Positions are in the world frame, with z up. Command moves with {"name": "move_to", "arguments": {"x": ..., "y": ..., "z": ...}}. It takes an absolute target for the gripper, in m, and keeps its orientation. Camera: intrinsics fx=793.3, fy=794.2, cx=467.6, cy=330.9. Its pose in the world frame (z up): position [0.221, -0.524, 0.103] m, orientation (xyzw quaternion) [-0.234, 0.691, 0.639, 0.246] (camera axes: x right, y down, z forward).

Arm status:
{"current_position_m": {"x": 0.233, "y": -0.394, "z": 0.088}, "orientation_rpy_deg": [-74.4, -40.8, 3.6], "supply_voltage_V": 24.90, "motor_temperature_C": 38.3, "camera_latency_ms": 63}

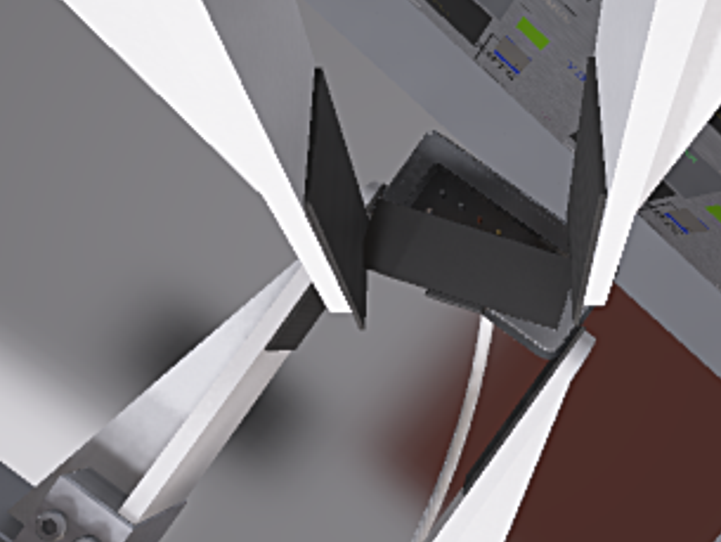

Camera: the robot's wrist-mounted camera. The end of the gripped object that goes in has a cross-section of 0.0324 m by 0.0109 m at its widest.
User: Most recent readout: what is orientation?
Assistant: [-74.4, -40.8, 3.6]
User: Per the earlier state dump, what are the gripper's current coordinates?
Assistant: {"x": 0.233, "y": -0.394, "z": 0.088}
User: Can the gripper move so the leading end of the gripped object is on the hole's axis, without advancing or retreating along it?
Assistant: {"name": "move_to", "arguments": {"x": 0.234, "y": -0.395, "z": 0.081}}
